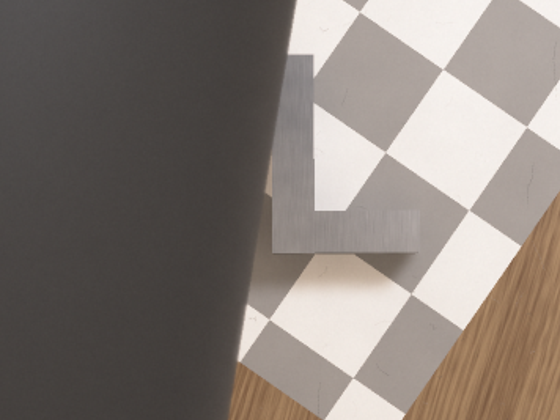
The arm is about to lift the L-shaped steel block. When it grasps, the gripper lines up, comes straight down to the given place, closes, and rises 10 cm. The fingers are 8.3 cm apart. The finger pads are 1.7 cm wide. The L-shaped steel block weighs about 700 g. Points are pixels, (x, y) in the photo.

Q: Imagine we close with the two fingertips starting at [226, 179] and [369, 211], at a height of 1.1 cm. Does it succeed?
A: No
